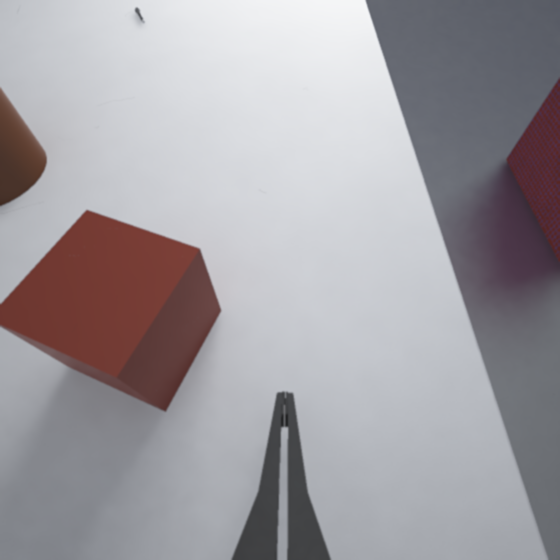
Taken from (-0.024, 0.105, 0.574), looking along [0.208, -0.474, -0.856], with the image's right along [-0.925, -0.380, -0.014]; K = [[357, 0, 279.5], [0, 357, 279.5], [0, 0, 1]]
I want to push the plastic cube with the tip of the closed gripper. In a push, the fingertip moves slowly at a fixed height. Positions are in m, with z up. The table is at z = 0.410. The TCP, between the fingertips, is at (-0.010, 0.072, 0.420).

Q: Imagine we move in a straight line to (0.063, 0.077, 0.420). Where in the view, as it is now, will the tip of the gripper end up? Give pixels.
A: (131, 346)

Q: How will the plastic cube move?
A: It slides, and turns clockwise by about 20° (seen from above).
